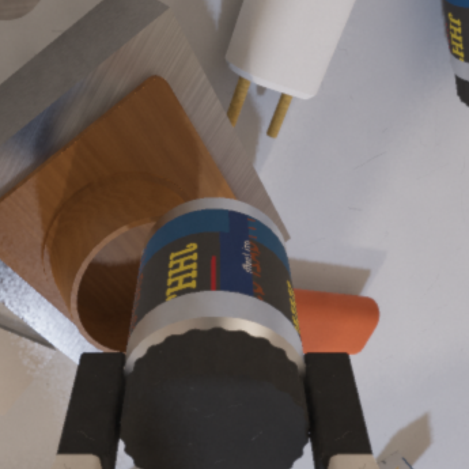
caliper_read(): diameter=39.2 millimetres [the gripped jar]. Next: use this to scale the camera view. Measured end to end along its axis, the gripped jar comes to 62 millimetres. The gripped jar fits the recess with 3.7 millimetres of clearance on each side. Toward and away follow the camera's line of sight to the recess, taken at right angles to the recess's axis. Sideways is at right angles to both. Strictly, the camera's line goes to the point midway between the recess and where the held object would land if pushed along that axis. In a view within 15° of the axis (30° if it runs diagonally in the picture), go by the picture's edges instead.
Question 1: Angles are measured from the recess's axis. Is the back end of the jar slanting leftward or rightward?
It slants leftward.
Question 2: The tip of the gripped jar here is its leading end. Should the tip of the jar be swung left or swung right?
It should be swung left.
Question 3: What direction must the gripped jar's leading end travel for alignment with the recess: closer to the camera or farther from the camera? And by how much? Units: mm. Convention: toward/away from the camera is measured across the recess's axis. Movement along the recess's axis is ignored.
farther, 9 mm
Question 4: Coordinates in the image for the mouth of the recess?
(152, 291)
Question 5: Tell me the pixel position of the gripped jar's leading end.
(214, 259)
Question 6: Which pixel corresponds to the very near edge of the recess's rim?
(110, 240)
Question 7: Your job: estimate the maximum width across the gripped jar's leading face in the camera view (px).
129 px
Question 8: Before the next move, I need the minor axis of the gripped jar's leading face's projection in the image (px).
108 px
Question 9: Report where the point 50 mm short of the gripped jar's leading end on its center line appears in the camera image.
(214, 393)
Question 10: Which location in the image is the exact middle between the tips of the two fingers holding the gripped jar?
(214, 364)
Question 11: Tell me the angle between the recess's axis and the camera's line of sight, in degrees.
40°
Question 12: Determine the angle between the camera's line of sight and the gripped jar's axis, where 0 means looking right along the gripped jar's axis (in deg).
34°
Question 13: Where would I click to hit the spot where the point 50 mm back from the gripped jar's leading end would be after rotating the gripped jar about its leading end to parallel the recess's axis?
(313, 376)
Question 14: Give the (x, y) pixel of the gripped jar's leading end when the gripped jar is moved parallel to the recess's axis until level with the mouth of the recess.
(192, 233)
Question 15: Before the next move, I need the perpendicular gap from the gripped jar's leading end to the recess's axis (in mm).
22 mm
